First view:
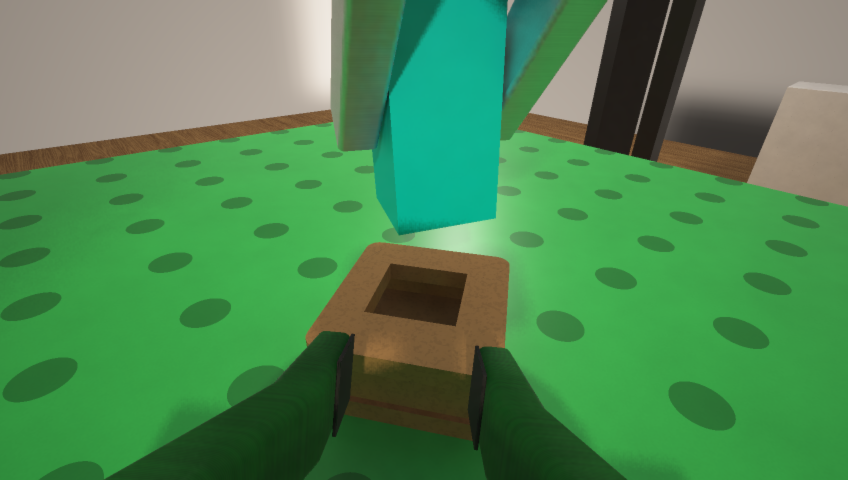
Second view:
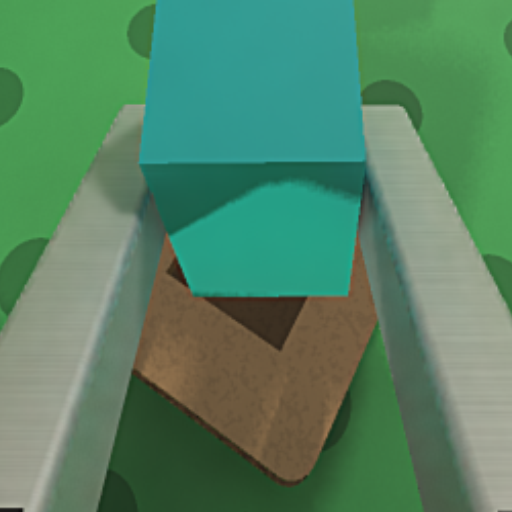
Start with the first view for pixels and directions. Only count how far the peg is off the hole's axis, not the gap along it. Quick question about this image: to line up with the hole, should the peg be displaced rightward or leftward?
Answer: It should be displaced leftward.
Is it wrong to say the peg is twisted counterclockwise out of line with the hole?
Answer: No
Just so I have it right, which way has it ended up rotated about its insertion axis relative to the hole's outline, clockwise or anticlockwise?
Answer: Anticlockwise
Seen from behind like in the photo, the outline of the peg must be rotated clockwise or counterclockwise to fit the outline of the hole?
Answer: clockwise
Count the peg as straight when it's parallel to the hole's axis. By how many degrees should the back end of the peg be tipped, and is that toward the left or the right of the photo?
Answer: 3.0°, toward the right.
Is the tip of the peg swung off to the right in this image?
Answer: Yes.
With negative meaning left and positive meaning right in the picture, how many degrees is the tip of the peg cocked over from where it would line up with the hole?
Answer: 3.0°
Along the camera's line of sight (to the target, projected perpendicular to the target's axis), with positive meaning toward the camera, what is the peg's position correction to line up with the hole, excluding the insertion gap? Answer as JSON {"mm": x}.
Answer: {"mm": -1.4}
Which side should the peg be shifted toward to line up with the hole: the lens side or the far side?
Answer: the far side
